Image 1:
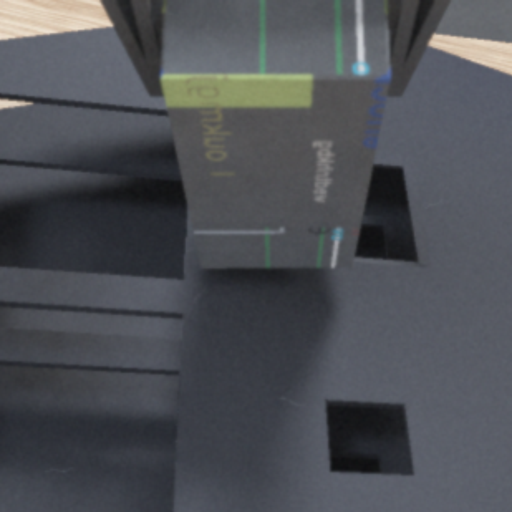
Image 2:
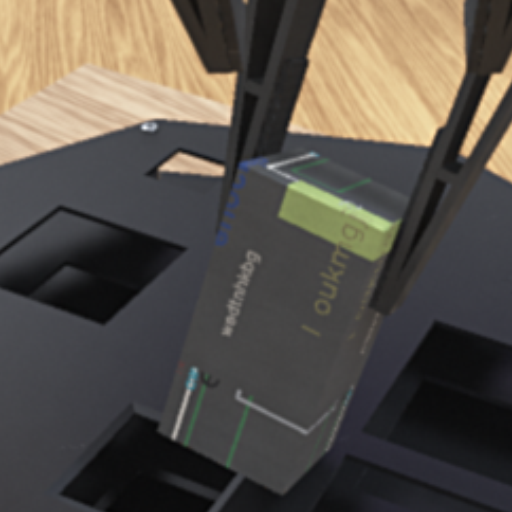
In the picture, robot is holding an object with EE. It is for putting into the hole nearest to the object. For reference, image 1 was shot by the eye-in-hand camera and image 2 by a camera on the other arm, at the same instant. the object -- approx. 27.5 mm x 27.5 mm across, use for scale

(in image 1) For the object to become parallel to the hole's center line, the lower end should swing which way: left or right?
left

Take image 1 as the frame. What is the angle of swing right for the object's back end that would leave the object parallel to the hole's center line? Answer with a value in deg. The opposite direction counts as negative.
4

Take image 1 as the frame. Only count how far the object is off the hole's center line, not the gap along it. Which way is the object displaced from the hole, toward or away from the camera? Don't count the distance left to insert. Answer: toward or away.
toward

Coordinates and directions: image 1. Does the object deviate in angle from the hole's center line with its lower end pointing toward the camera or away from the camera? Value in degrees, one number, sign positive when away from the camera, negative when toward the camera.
20

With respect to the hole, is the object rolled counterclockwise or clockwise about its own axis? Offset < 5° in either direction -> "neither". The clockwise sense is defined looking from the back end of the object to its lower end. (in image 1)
neither
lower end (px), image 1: [276, 201]
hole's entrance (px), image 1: [345, 203]
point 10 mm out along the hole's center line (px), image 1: [355, 165]
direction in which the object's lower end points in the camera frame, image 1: [-0.01, 0.27, 0.96]
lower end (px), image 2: [249, 439]
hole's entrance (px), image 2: [157, 471]
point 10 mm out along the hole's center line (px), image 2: [156, 435]
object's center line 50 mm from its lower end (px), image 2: [330, 210]
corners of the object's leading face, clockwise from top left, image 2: [157, 432], [219, 389], [332, 446], [282, 496]
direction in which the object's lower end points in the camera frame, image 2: [-0.35, 0.82, 0.45]
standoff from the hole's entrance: 8.0 mm
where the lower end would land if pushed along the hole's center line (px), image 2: [247, 468]
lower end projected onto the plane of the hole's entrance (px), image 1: [270, 231]

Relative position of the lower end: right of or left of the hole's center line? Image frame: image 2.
right

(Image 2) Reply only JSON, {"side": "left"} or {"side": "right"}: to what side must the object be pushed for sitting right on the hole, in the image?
{"side": "left"}
